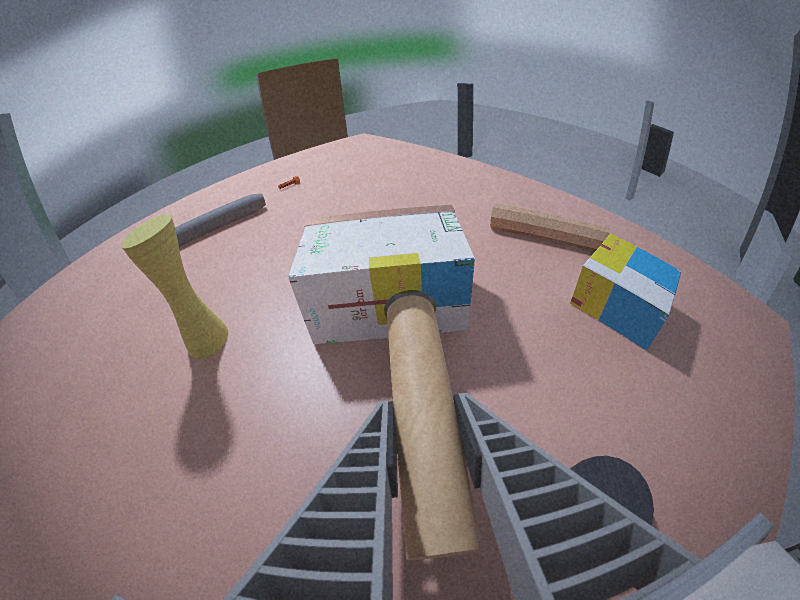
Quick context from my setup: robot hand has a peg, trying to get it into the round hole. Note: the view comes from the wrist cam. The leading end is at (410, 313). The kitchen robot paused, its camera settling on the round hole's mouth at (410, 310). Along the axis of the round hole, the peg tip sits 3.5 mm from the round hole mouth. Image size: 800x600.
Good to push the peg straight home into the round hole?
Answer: Yes. It's lined up and straight, so push it straight in.
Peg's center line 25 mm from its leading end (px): (416, 353)
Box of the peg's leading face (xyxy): [387, 295, 433, 329]
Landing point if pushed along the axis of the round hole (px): (409, 308)
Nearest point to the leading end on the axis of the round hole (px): (410, 314)
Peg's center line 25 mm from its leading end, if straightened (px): (415, 353)
